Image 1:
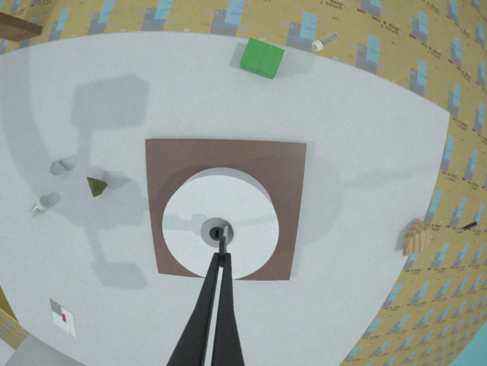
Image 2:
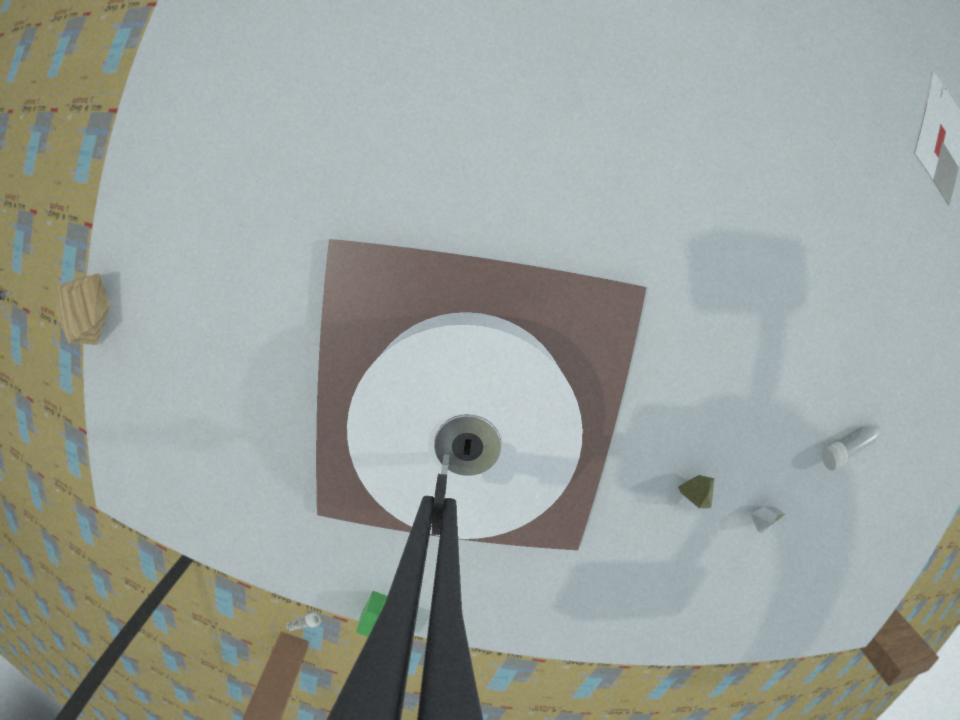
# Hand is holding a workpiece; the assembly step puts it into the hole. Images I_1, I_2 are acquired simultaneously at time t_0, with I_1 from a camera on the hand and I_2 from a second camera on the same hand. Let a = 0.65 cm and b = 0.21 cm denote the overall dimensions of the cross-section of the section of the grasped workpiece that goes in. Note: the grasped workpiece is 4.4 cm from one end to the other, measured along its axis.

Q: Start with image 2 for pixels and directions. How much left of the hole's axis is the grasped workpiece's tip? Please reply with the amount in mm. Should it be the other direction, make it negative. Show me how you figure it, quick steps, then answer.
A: Tip at [446, 456], hole at [467, 447]
Gap along the axis ≈ 0.2 mm
Pushed straight in, it lands at [446, 456]
Its miss has a component of 19.7 px left
Scale that way ≈ 2.51 px/mm
Offset = 19.7 / 2.51 = 7.8 mm
Answer: 7.8
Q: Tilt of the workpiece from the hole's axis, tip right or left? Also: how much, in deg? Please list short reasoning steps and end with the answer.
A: Tip at [446, 456]
30 mm back along its center line: [440, 496]
If it were straight, that would be at [440, 496]
The difference has a component of 0.0 px right
At about 2.94 px/mm, that's 0.0 / 2.94 = 0.0 mm
Its rear end leans asin(0.0 / 30) = 0° that way
Answer: 0°
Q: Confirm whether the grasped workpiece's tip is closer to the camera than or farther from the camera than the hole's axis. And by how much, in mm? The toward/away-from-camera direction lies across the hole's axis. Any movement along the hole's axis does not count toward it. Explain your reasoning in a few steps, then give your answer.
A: Image 2: tip at [446, 456], hole at [467, 447]
Image 1: tip at [226, 228], hole at [217, 233]
Let g be the gap along the axis, d the offset away from image 2's camera, and s the offset to the right in image 2
s ≈ -7.9 mm
In image 2 it looks 4.4 mm out along the axis: 0.44 g + 0.9 d + 0.05 s = 4.4
In image 1 it looks -6.1 mm out along the axis: 0.47 g - 0.86 d + 0.21 s = -6.1
Solving: g = 0.2 mm, d = 5.3 mm
Answer: Farther, 5.3 mm
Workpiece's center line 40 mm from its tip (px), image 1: [222, 255]
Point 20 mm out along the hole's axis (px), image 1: [214, 246]
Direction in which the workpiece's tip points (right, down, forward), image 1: [0.00, -0.25, 0.97]
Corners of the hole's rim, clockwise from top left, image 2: [465, 438], [472, 439], [469, 455], [463, 454]
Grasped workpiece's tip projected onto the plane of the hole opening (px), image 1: [226, 228]
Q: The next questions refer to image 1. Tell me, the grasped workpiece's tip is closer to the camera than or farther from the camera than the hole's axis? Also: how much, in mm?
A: Closer, 6.7 mm
